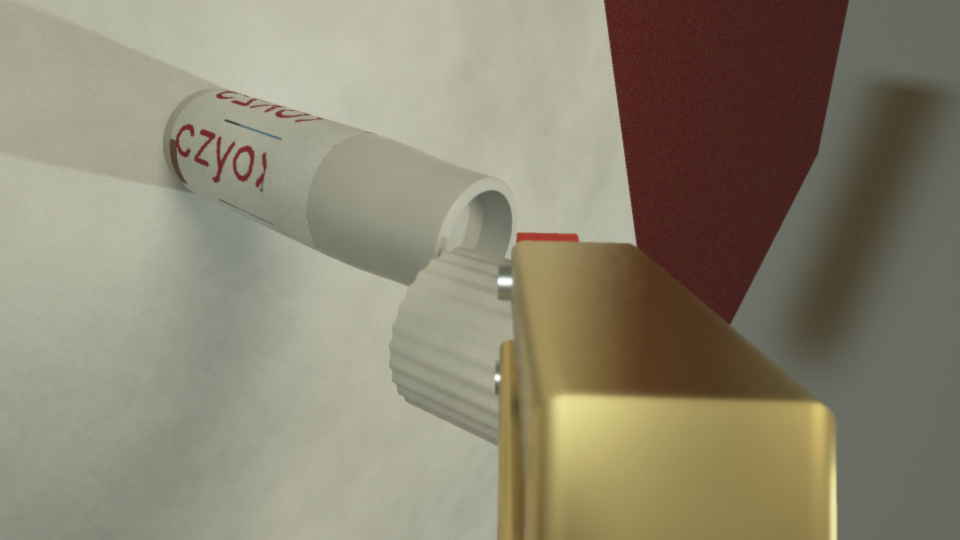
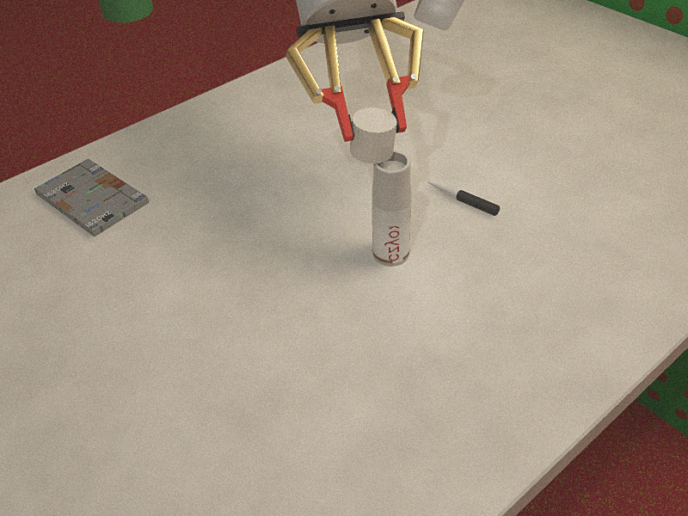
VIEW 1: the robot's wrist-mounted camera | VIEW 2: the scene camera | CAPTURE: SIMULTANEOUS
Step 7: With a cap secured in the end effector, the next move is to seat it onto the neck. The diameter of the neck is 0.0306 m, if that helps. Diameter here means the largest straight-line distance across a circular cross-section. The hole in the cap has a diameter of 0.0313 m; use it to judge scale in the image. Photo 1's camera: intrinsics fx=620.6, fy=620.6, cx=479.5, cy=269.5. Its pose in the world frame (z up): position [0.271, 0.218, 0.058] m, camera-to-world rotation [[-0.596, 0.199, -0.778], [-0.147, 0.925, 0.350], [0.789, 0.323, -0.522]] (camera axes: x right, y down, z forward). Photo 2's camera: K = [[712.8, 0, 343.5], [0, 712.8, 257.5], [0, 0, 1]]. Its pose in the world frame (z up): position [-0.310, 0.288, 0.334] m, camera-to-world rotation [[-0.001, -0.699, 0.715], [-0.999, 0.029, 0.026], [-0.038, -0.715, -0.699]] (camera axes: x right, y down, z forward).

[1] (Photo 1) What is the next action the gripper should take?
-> Swing the cap's tail end 5° toward the bottom of the picture and 3° to the far side, pivoting on its leading end. Move the cap 19.8 mm toward the top of the picture and 2.9 mm to the far side. Then slide it straight on.
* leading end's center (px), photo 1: [447, 327]
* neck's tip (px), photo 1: [480, 244]
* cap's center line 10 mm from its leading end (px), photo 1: [484, 341]
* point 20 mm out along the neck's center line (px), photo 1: [555, 273]
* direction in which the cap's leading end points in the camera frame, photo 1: [-0.80, -0.23, 0.56]
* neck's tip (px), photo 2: [392, 161]
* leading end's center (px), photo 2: [371, 150]
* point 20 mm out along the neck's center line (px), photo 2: [392, 140]
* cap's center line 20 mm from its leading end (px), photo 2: [373, 130]
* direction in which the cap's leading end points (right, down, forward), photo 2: [-0.06, 0.72, 0.70]
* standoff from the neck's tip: 2.7 mm
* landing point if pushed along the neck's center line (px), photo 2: [371, 153]
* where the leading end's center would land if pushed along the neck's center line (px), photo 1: [437, 323]

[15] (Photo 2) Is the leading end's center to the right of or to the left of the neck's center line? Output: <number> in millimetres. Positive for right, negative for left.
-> -16.9

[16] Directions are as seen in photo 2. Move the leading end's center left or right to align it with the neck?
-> right
